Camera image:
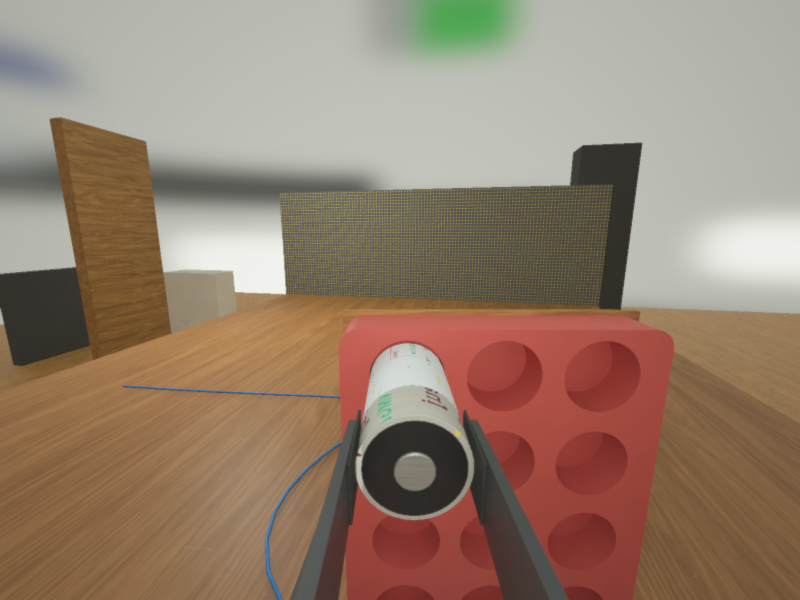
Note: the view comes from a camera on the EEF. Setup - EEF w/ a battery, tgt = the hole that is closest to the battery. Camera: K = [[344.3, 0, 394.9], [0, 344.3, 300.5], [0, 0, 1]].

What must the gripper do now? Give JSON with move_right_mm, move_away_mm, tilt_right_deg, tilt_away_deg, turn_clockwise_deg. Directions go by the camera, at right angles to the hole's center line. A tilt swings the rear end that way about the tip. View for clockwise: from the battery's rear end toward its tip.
{"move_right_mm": 0.0, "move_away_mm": 0.1, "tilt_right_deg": 0, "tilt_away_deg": 0, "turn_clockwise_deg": 0}
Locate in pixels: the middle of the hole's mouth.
[407, 376]
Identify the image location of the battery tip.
[407, 378]
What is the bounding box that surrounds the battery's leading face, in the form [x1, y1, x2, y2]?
[370, 343, 443, 411]
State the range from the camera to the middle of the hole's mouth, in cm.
16.0 cm
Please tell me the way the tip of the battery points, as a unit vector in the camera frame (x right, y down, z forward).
[0.00, -0.20, 0.98]
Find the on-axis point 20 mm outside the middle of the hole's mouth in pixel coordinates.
[408, 397]
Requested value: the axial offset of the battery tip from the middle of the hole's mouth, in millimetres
1.9 mm
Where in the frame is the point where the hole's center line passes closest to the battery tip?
[407, 378]
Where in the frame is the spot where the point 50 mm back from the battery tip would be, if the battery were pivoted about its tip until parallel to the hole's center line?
[411, 445]
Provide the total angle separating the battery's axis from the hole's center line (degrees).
0 deg
